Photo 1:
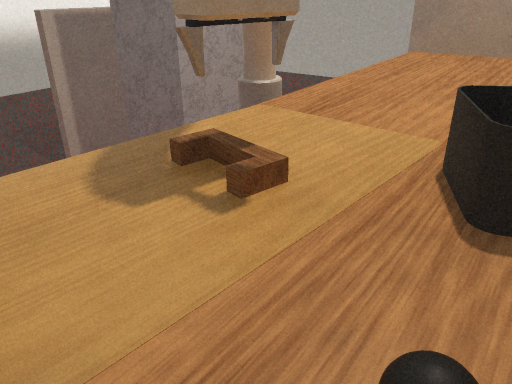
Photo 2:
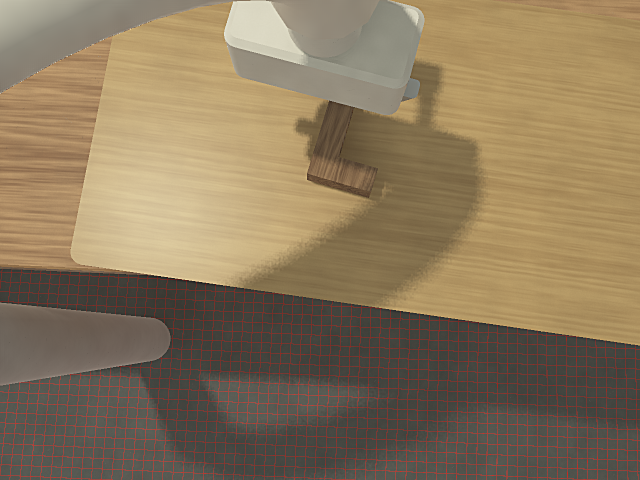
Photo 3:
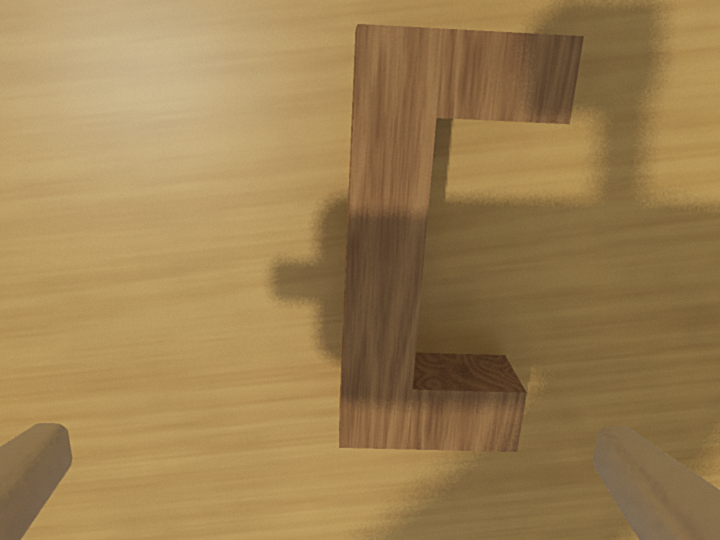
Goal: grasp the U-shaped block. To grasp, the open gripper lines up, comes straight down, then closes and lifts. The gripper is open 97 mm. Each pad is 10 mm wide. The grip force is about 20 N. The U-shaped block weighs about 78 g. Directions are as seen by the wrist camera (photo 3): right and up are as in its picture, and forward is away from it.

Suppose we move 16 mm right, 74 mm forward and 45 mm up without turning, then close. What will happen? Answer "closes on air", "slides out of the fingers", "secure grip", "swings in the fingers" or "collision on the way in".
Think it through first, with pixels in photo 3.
Open fingertips: [240, 225] and [550, 230]
Their height above the table: 19 mm
Way in: clear.
The fingers overlap it by 8 mm from their tips.
Width at the pads: 23 mm
Once gripped, the pads press on it head-on.
Weight: about 78 g
Center of mass: [416, 251], 14 mm horizontally from the middle of where it's gripped
The pads can hold that.
Answer: secure grip
